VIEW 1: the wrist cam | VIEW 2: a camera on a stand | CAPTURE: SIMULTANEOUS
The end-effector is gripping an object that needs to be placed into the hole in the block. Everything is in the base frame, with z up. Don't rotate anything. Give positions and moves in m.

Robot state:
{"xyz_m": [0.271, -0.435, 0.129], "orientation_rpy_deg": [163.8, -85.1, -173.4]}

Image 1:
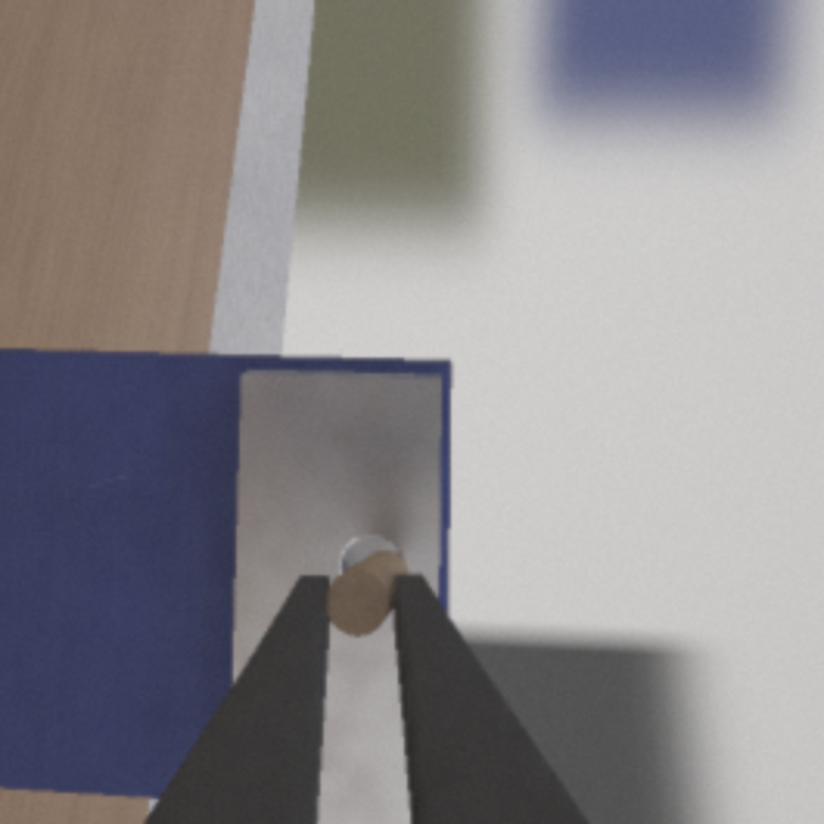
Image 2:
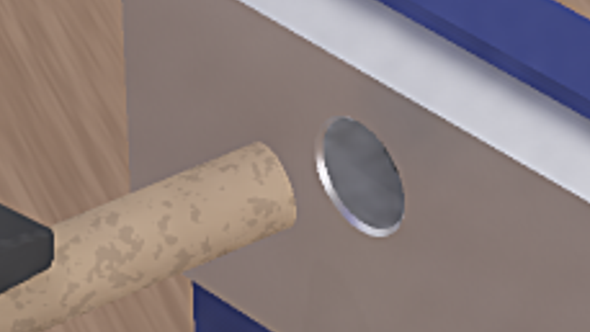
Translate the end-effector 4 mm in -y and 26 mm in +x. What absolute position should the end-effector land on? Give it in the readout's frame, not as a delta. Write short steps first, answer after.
Now at [0.271, -0.435, 0.129]
Move by [0.026, -0.004, 0.000]
x: 0.271 + 0.026 = 0.297
y: -0.435 - 0.004 = -0.439
z: 0.129 + 0.000 = 0.129
Answer: [0.297, -0.439, 0.129]
